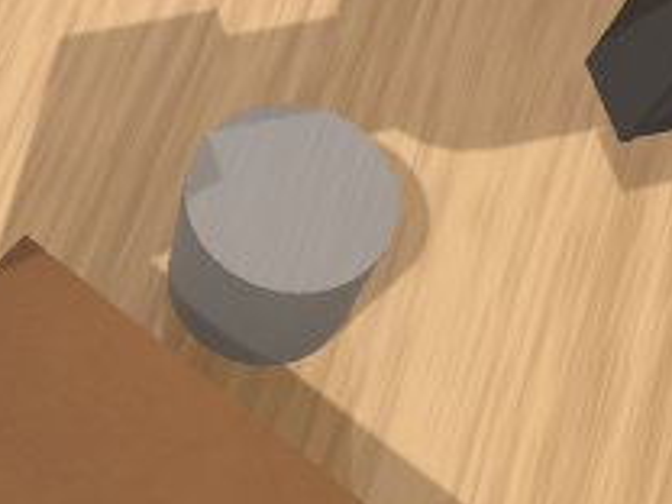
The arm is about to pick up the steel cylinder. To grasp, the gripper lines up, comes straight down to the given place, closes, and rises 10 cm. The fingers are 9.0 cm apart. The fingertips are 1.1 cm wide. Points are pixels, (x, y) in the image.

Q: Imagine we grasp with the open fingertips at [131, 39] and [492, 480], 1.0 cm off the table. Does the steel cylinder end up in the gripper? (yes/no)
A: yes
